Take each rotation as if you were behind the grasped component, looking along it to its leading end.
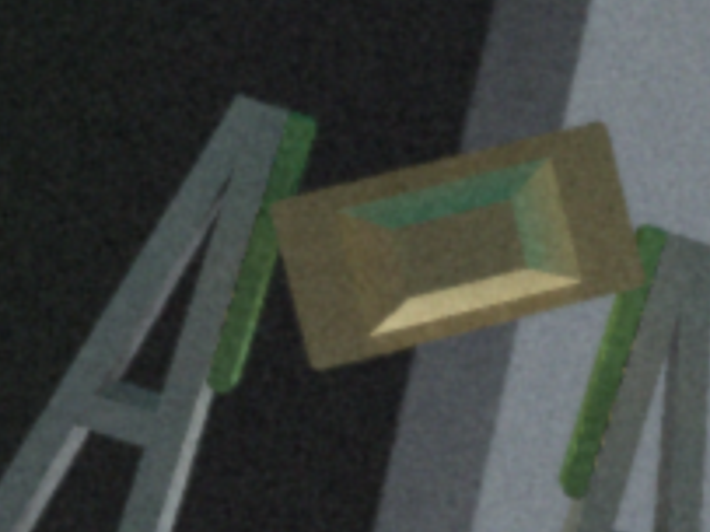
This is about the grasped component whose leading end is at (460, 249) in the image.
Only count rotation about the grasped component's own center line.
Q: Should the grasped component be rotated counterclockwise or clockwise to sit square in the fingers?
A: Counterclockwise
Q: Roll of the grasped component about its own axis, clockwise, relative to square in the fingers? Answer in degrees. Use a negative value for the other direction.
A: 32
